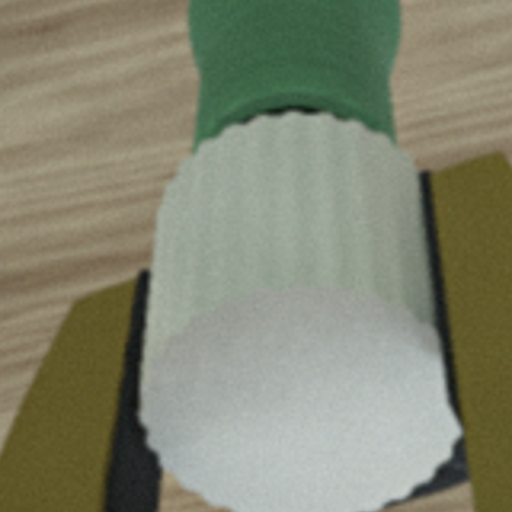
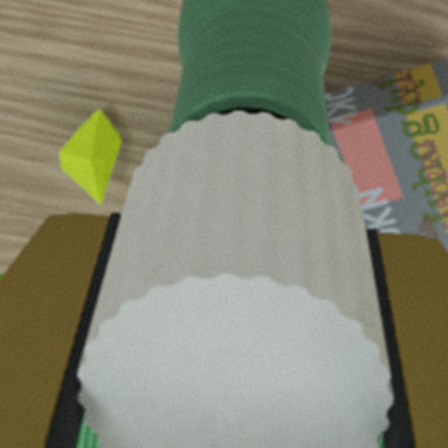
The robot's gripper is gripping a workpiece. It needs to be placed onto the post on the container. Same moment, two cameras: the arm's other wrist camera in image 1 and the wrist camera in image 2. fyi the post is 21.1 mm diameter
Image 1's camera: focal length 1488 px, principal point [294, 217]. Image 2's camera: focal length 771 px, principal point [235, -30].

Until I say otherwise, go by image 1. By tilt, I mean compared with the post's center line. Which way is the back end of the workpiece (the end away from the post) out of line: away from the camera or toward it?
Away from the camera
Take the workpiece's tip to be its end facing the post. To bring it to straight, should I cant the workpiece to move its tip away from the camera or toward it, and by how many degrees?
Tip away from the camera, 2°
